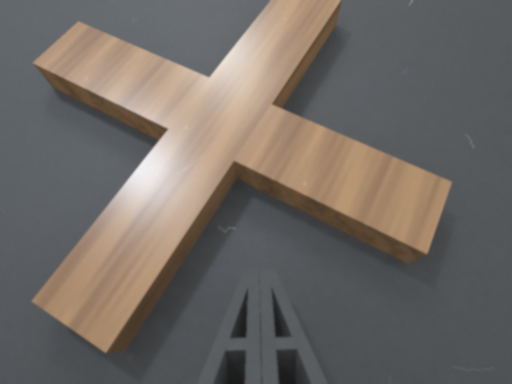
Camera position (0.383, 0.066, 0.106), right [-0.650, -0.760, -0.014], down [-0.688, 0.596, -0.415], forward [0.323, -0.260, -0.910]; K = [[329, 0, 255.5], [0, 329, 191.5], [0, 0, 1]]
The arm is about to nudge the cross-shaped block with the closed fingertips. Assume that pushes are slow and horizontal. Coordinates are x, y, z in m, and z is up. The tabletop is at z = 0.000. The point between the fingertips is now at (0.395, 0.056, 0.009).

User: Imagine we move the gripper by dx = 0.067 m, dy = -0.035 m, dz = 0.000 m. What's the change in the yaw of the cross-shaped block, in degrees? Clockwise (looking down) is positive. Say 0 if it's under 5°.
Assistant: 0

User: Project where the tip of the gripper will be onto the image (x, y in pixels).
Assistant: (213, 88)

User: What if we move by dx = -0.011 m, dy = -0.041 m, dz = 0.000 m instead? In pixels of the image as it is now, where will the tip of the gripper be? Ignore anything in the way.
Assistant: (382, 225)

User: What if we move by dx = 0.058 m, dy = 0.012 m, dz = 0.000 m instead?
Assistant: (119, 176)
